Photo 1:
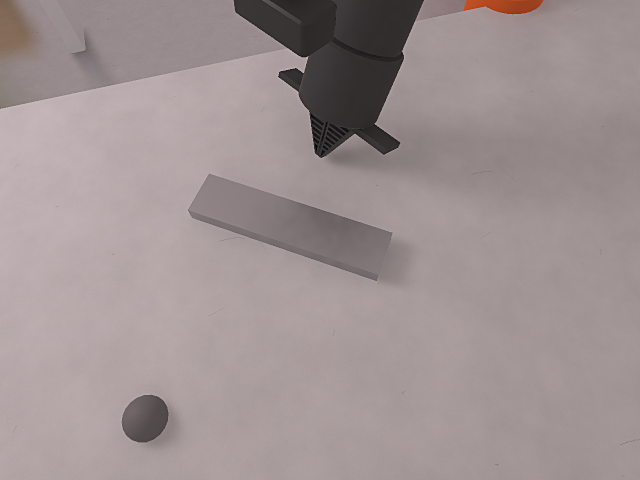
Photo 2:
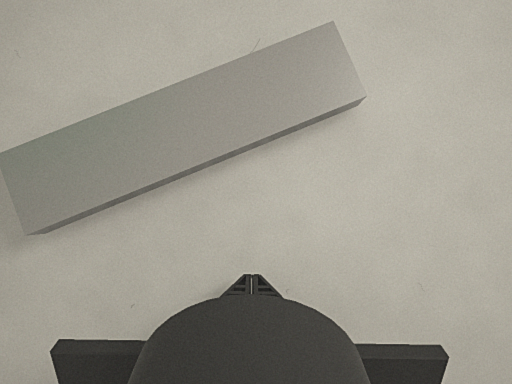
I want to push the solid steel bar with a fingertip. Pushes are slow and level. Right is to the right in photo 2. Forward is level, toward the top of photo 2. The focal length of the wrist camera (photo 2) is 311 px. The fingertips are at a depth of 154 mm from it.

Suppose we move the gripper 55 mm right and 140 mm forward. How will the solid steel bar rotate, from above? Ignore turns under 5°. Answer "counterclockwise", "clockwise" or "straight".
counterclockwise
